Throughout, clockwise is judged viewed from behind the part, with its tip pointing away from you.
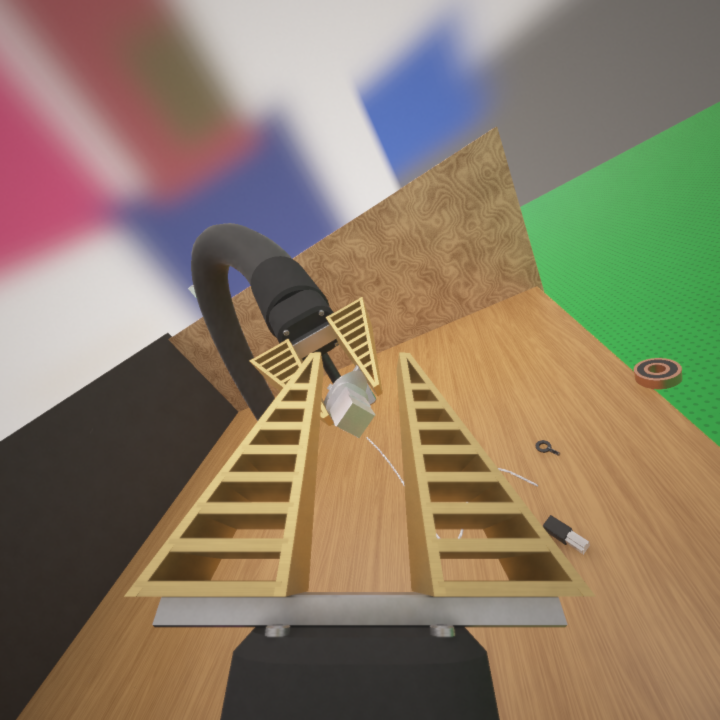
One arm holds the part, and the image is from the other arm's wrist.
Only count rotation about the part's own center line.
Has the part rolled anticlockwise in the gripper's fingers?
No
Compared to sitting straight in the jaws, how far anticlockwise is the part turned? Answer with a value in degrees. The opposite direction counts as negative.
-27.2
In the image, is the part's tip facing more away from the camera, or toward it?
Toward
